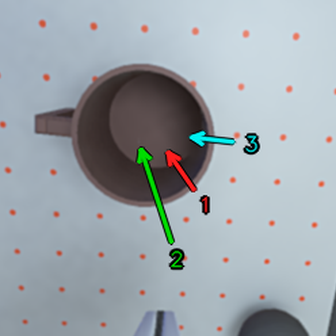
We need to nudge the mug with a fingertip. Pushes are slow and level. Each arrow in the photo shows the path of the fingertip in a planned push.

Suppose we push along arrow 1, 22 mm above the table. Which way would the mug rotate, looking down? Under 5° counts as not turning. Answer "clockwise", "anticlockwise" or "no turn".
no turn
